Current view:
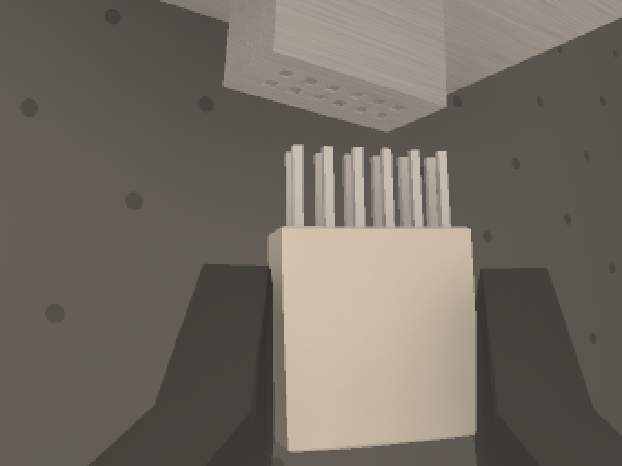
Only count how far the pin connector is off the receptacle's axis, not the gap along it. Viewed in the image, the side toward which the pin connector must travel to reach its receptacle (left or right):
Left
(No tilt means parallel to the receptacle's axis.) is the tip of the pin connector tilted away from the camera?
no
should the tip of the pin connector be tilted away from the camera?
yes
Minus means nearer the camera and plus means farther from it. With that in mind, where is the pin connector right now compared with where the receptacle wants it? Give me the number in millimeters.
-5.2 mm
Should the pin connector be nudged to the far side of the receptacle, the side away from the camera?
Yes
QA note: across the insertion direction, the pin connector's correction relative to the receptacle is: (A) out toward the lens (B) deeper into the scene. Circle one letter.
B
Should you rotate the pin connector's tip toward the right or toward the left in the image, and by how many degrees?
Toward the right, 2°
